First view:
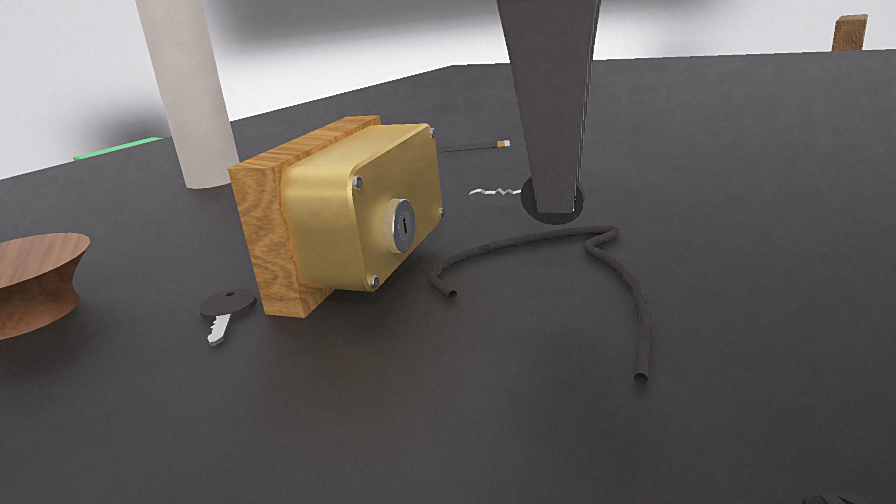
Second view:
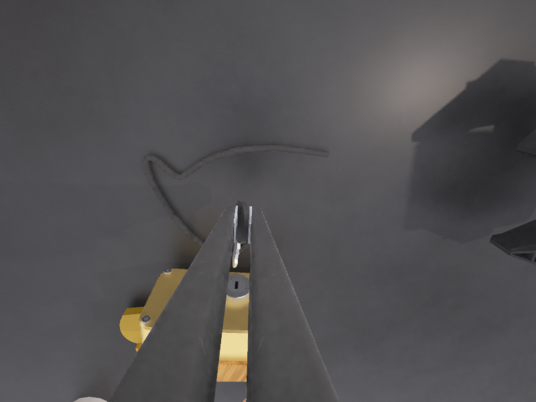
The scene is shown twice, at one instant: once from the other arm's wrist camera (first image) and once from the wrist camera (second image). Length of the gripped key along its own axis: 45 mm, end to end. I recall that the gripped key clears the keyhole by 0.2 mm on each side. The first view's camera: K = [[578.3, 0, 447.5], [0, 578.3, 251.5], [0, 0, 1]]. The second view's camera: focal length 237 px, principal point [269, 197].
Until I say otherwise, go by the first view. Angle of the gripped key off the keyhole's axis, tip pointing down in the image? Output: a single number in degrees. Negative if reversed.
-1.0
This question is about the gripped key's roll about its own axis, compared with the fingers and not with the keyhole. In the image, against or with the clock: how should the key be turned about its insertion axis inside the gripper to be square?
with the clock
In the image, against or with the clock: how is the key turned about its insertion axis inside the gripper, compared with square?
against the clock
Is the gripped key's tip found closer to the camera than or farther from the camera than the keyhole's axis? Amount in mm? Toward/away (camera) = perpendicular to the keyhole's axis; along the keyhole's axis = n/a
Closer, 2 mm
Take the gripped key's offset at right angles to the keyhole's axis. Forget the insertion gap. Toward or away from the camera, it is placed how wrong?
Too much toward the camera
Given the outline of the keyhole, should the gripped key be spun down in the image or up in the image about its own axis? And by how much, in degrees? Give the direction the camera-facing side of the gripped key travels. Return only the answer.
Up, 15.5 degrees
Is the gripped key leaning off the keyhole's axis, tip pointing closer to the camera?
No
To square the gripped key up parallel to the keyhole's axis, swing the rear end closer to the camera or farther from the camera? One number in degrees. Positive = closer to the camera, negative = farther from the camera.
-2.6
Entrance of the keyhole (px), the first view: [404, 225]
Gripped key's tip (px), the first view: [470, 195]
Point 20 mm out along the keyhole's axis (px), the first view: [449, 227]
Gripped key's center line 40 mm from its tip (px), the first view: [570, 198]
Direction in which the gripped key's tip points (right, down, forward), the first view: [-0.92, -0.06, 0.38]
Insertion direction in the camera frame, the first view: [-0.94, -0.04, 0.34]
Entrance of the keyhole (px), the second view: [236, 285]
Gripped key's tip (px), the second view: [234, 266]
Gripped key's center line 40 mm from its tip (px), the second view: [242, 211]
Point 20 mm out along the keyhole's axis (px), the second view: [238, 263]
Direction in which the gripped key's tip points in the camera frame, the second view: [-0.18, 0.89, 0.42]
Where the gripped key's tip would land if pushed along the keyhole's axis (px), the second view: [231, 299]
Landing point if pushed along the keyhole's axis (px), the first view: [403, 194]
